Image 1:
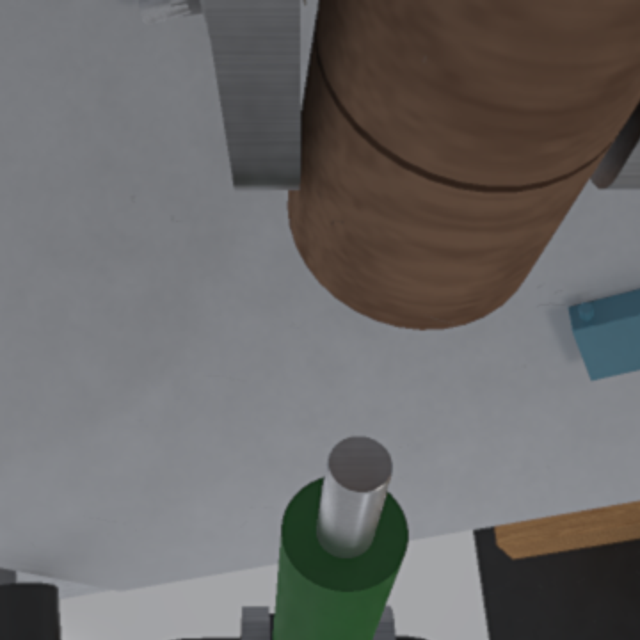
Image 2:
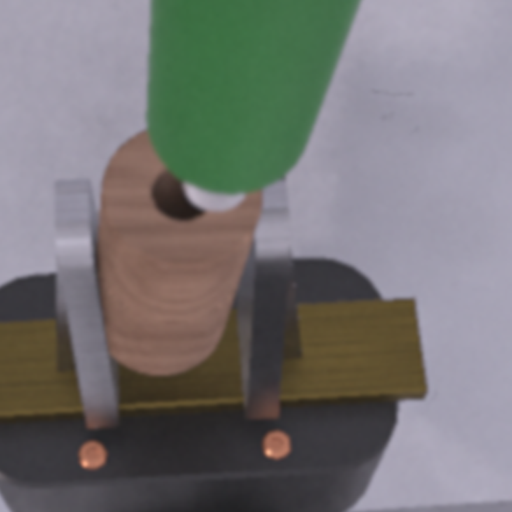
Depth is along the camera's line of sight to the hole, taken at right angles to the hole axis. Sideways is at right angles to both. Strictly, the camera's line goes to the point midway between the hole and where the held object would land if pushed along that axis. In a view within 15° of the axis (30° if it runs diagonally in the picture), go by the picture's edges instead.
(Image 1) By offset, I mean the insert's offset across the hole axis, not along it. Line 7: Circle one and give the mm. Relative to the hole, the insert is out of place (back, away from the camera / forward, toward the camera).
Forward, toward the camera, 12.1 mm
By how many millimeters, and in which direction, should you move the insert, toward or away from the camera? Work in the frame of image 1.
12.1 mm away from the camera
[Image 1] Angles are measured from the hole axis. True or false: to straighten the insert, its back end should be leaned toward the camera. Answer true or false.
false
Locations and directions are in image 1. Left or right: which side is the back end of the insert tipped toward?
Right
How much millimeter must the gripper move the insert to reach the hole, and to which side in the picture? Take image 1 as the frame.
4.6 mm to the left
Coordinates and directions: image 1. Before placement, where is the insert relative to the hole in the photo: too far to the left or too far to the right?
It's too far to the right.
